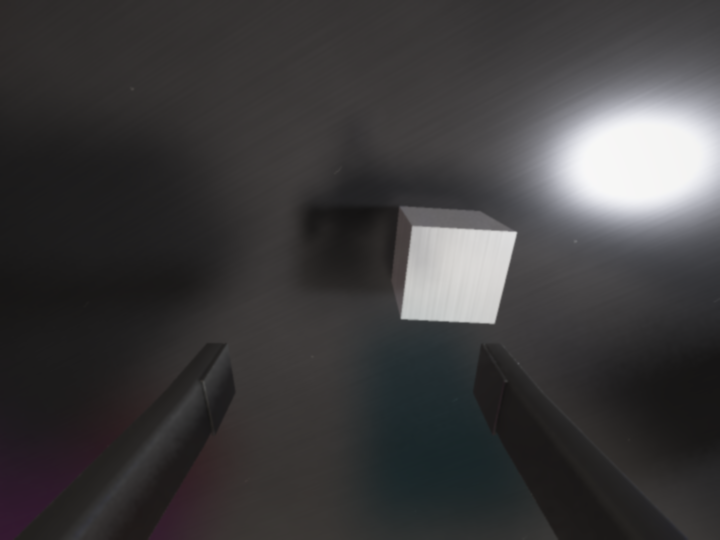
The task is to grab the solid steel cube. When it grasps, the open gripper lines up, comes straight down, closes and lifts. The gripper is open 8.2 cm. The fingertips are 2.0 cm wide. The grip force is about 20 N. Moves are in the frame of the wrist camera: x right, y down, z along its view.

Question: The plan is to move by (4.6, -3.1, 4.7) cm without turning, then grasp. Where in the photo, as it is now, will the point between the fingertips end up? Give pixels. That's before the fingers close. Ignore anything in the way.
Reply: (452, 275)

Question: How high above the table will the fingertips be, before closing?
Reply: 4.3 cm

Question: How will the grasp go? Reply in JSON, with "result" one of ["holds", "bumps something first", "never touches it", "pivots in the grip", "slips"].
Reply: {"result": "holds"}
